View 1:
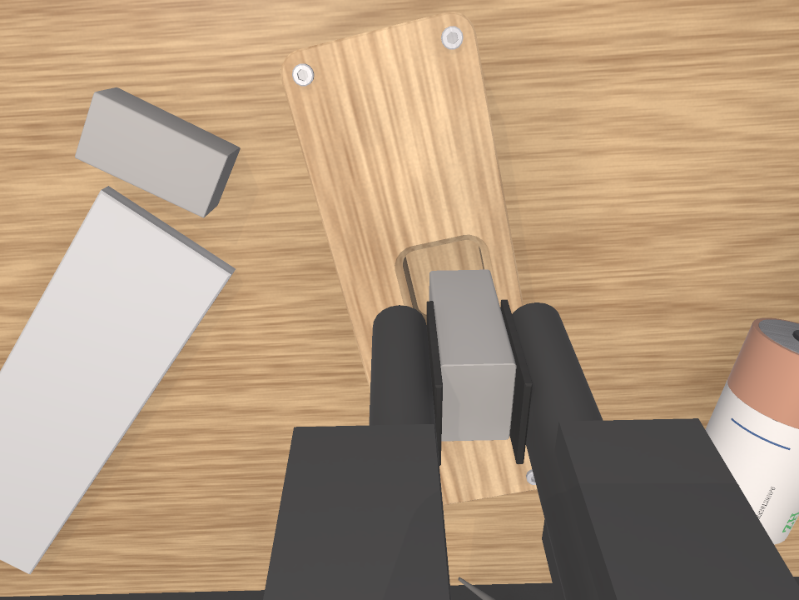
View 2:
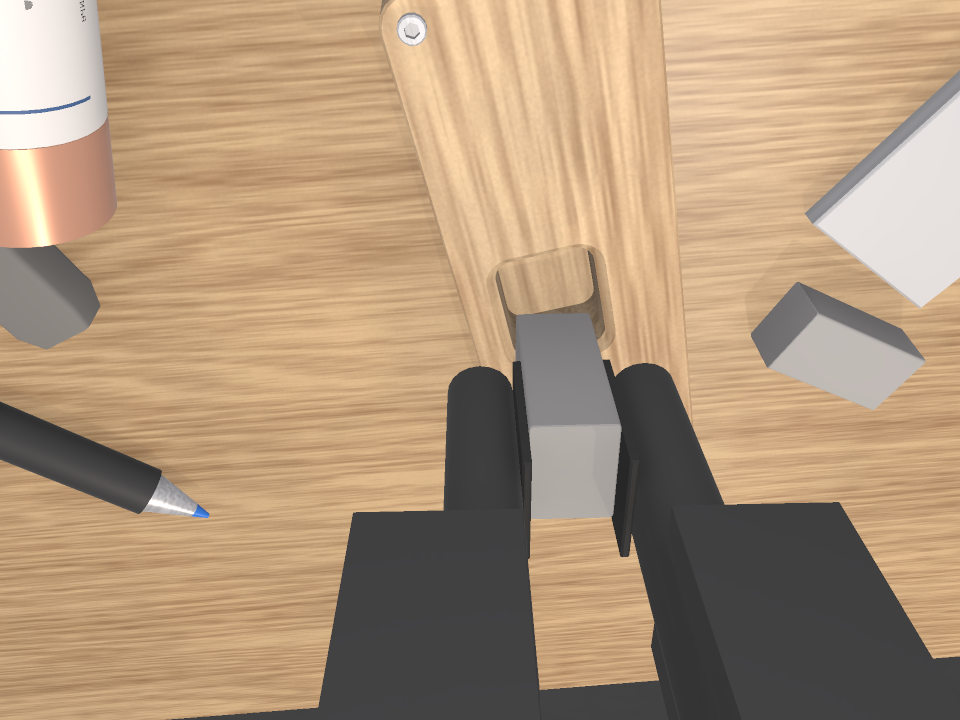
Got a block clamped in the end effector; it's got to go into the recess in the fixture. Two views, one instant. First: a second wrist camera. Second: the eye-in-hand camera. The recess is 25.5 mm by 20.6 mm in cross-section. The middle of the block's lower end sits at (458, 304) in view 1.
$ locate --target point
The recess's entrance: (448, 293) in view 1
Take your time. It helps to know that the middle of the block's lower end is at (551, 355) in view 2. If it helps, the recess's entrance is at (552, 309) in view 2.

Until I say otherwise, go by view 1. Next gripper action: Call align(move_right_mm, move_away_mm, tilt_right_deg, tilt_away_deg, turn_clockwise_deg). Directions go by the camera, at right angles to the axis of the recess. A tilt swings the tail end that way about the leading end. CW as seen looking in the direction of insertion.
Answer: align(-2.1, 1.9, -1, -9, -12)
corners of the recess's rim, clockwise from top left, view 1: (399, 256), (478, 239), (496, 328), (420, 343)
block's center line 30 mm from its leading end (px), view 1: (472, 381)
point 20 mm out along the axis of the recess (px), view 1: (452, 325)
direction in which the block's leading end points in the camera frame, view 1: [-0.01, -0.52, 0.86]
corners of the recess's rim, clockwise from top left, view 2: (492, 271), (593, 248), (608, 345), (516, 364)
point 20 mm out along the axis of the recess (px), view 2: (566, 371)
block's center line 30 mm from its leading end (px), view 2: (567, 447)
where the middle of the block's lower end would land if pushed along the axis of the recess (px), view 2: (544, 318)
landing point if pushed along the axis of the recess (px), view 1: (455, 285)
